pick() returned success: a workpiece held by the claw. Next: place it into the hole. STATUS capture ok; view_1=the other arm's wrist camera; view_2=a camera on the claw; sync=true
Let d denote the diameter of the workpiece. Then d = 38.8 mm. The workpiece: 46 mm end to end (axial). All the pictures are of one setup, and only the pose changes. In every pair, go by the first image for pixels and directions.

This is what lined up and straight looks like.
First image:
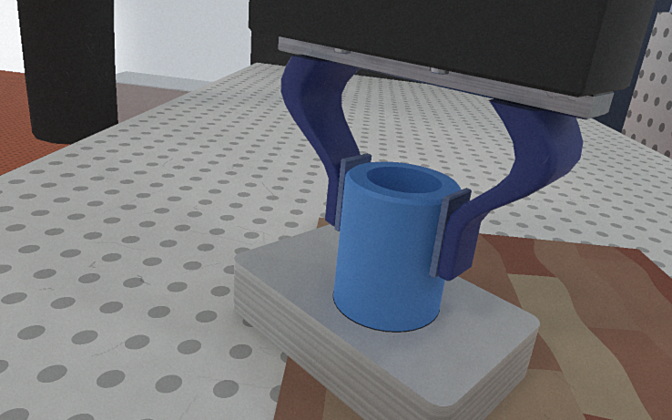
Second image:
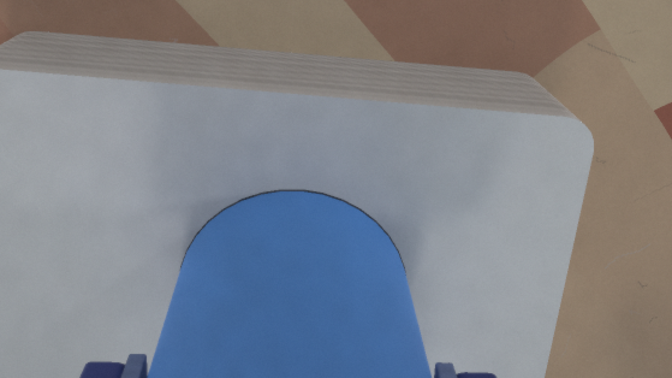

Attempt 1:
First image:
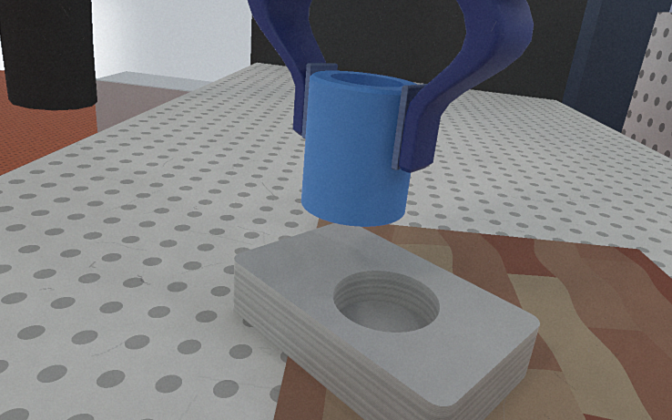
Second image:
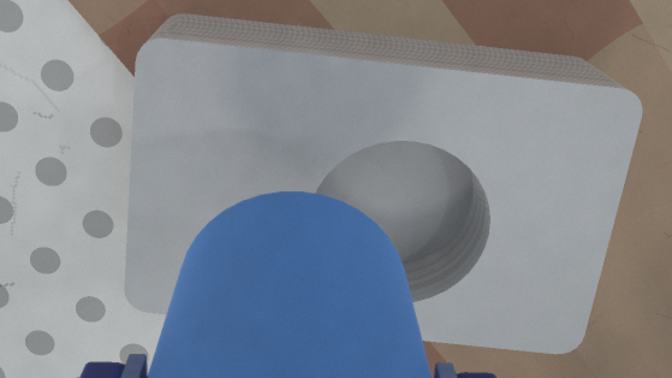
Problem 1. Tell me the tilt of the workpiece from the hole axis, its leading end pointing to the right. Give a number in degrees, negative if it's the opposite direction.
0.0
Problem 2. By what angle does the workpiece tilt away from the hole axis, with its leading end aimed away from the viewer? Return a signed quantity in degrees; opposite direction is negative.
0.0
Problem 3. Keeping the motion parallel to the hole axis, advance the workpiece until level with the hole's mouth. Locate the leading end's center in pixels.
(346, 270)
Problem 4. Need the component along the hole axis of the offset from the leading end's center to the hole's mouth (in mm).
28.6 mm

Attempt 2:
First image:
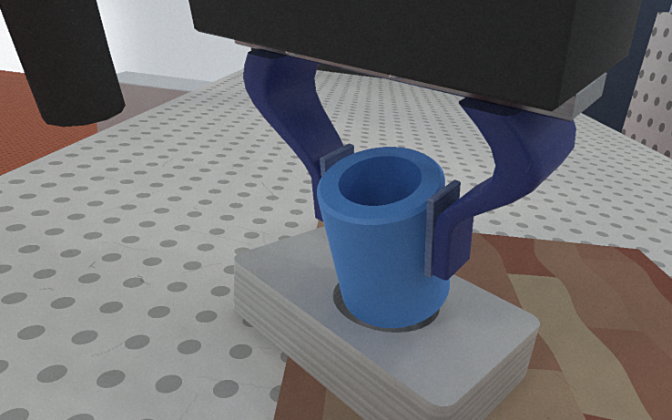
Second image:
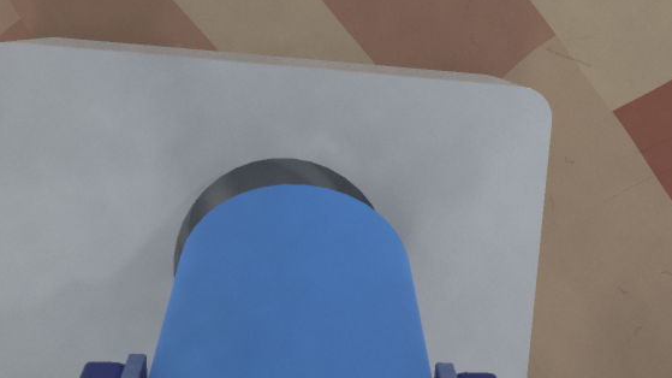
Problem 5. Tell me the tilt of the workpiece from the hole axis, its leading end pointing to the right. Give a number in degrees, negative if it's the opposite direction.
11.8
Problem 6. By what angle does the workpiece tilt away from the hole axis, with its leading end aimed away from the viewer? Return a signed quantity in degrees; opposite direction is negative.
18.0
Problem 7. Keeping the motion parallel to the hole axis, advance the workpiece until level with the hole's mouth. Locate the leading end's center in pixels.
(392, 300)
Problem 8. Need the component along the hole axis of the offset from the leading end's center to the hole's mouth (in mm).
7.2 mm

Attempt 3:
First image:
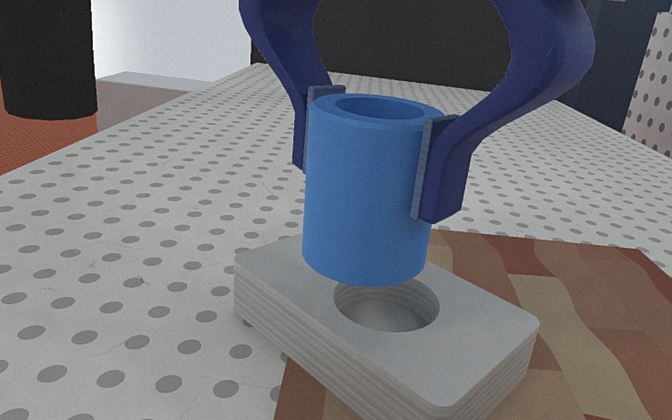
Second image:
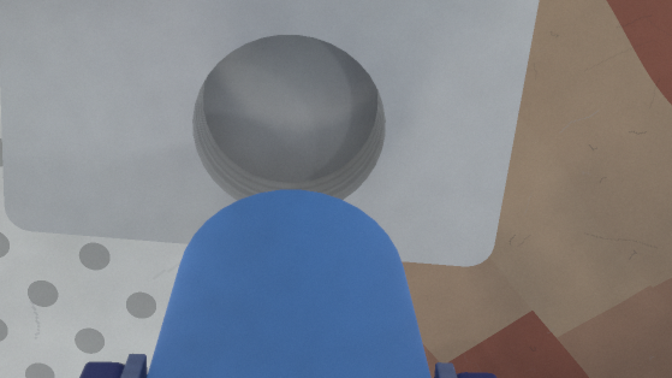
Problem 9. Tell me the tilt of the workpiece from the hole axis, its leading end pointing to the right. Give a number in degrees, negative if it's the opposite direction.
0.6
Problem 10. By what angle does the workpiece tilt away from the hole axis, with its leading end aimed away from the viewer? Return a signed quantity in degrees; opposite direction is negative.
1.6
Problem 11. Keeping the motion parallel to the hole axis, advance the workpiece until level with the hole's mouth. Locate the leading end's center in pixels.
(355, 321)
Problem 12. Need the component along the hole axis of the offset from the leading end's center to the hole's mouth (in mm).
26.1 mm

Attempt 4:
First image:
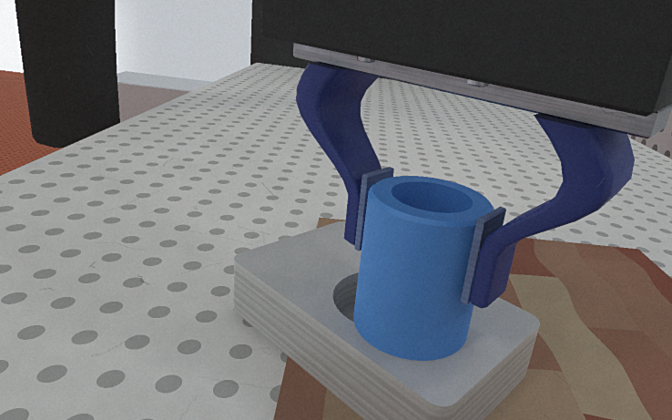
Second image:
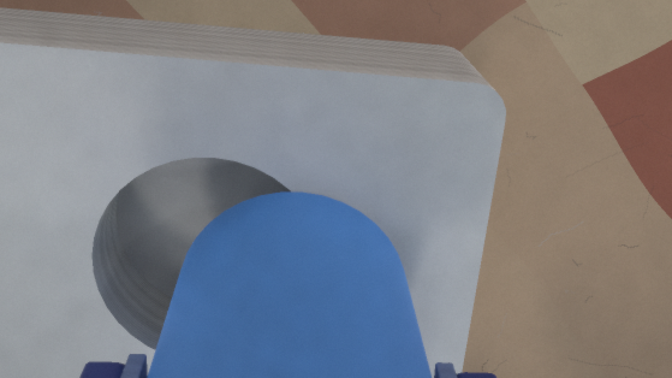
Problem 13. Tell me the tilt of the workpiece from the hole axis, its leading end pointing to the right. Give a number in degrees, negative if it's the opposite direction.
0.0
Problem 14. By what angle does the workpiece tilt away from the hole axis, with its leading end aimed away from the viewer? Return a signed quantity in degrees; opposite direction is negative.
0.0
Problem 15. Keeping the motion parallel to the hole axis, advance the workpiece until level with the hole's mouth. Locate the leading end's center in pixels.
(410, 322)
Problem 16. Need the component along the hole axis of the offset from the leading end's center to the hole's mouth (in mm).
0.4 mm

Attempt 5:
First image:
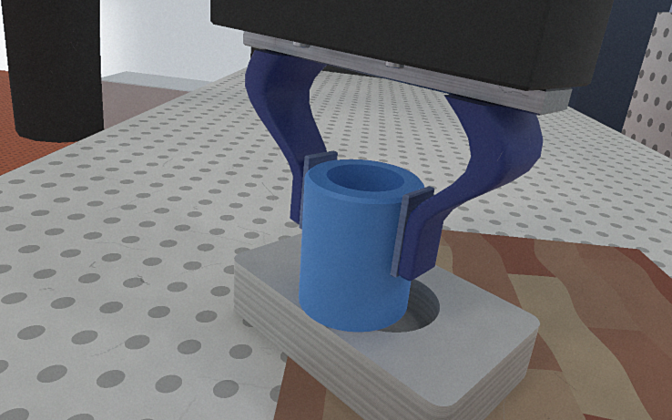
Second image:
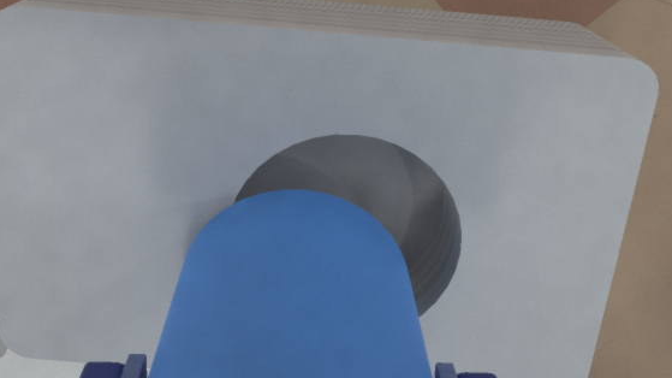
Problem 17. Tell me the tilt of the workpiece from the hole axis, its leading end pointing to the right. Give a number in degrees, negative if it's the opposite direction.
0.9
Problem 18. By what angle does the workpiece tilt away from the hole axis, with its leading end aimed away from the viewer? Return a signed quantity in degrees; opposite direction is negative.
0.7
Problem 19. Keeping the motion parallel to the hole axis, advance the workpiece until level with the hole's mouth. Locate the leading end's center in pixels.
(353, 298)
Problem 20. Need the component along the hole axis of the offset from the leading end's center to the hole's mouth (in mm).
0.5 mm
